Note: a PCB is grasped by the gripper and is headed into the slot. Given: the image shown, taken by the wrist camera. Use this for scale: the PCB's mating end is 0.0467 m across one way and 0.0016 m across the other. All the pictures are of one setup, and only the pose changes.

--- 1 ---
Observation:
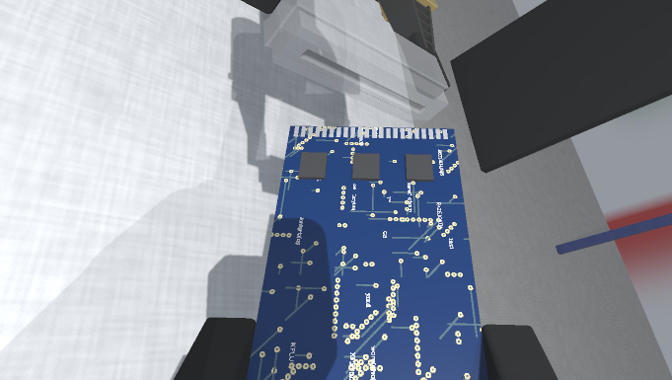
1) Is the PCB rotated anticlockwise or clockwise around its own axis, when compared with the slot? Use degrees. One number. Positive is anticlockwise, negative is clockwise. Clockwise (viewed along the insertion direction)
40
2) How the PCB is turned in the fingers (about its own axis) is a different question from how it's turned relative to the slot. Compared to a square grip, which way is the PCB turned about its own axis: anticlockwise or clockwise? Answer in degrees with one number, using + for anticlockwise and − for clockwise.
0
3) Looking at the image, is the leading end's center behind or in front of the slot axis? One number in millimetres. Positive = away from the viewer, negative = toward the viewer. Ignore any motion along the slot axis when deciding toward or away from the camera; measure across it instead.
1.5
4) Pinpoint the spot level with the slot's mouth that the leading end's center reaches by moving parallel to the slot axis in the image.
(362, 90)
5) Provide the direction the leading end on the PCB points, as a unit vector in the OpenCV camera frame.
[0.02, -0.79, 0.61]

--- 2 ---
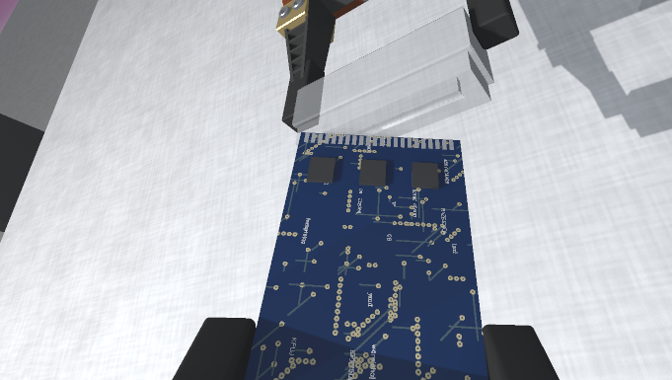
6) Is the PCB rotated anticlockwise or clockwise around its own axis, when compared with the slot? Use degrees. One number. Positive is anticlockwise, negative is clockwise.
-34
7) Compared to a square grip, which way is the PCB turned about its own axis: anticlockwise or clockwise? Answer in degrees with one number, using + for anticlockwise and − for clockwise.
0
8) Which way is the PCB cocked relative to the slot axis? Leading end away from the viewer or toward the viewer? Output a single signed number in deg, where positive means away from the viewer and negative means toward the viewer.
4
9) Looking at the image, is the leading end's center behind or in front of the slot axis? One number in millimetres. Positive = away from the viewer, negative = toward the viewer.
2.1
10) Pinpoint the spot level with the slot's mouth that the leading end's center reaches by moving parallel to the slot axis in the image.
(379, 128)
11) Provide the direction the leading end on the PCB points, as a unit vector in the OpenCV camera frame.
[0.07, -0.74, 0.67]

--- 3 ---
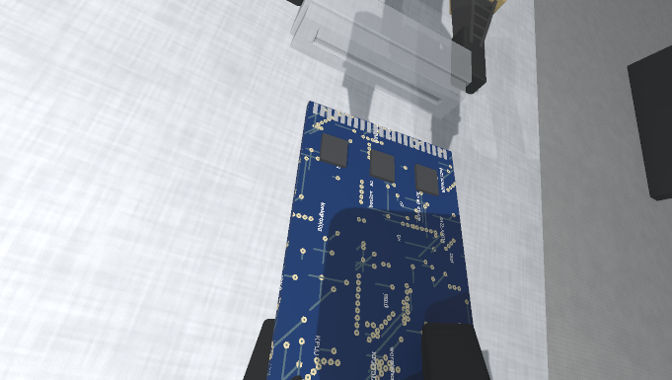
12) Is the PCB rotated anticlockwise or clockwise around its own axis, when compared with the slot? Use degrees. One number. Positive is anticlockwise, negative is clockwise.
0
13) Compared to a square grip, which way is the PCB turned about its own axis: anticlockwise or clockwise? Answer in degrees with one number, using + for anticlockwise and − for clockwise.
-28
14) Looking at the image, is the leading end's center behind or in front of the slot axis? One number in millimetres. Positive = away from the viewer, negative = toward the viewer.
-3.1
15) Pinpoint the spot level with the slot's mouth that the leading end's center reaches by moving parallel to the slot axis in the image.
(392, 68)
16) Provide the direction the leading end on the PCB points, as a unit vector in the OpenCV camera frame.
[0.02, -0.79, 0.61]

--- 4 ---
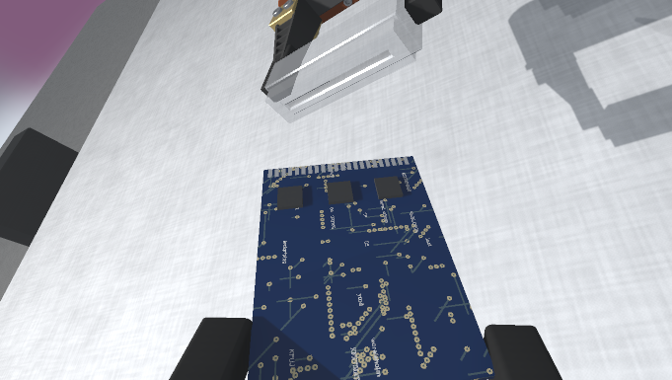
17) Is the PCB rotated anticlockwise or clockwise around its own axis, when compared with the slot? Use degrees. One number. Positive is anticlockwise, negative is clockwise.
-36
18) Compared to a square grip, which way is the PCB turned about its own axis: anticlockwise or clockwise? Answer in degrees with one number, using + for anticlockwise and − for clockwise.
0
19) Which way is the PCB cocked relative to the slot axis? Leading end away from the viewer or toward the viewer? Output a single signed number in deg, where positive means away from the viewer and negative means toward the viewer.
13
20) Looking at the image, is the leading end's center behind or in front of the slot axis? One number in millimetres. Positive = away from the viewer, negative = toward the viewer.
3.8
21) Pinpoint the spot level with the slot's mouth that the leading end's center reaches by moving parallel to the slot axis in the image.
(353, 94)
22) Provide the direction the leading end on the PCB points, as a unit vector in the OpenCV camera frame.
[-0.15, -0.58, 0.80]

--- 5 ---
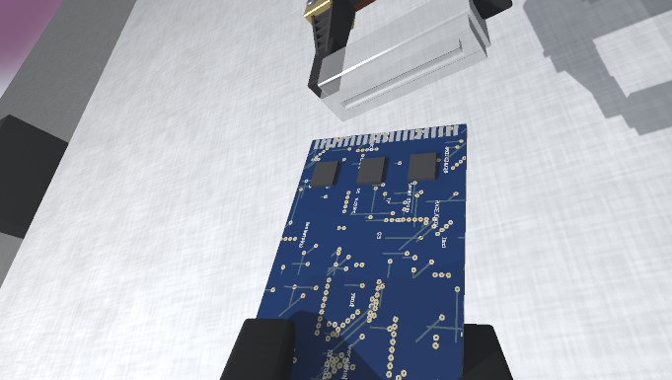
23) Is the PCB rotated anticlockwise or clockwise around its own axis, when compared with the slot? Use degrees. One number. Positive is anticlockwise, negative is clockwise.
-15
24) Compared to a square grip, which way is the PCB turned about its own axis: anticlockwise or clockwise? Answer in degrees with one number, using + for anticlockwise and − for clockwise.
20
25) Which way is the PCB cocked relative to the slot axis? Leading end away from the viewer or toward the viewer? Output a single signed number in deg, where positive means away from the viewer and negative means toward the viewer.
-2
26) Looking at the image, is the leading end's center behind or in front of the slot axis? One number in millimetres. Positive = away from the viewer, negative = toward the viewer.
-5.8
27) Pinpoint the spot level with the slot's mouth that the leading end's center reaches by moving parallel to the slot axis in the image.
(388, 67)
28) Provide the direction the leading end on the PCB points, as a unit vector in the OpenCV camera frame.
[0.17, -0.76, 0.62]

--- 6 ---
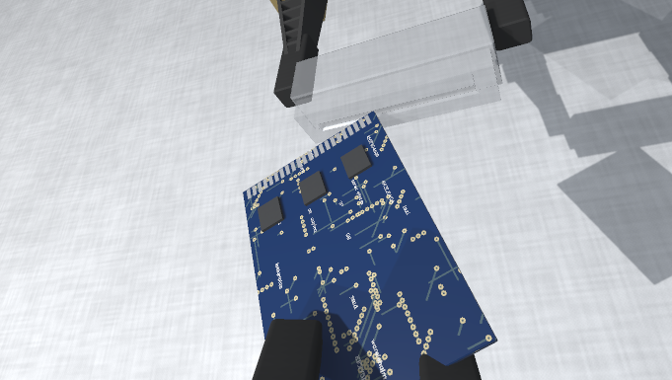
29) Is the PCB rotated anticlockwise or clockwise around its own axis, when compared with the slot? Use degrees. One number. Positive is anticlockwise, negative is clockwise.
3
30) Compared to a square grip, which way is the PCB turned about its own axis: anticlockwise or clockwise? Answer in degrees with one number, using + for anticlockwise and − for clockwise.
27
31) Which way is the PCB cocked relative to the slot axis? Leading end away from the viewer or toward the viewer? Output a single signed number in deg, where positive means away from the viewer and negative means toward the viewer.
10
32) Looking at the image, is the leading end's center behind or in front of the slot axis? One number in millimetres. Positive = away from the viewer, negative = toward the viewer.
11.2
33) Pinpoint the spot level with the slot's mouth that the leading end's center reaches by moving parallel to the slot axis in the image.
(311, 128)
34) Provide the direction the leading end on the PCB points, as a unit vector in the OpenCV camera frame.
[-0.32, -0.65, 0.69]
